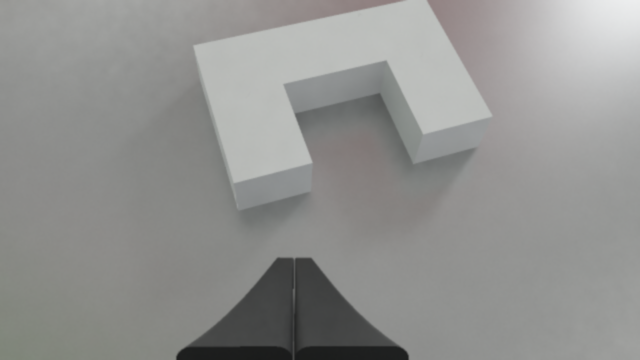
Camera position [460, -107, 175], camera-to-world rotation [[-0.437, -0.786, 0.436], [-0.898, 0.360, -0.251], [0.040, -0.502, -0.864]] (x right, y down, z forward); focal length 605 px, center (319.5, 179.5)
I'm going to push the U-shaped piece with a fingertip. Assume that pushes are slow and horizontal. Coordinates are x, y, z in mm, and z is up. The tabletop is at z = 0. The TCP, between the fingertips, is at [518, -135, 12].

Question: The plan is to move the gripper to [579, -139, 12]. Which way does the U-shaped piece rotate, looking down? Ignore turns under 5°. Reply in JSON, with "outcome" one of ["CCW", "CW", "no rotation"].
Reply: {"outcome": "CW"}

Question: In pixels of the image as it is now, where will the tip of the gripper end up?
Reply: [229, 109]

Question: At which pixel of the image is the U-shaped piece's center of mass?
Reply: [333, 88]

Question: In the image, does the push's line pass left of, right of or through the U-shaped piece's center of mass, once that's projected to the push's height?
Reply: Left of it

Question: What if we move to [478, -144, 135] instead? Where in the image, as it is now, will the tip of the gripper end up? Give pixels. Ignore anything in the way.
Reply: [587, 88]
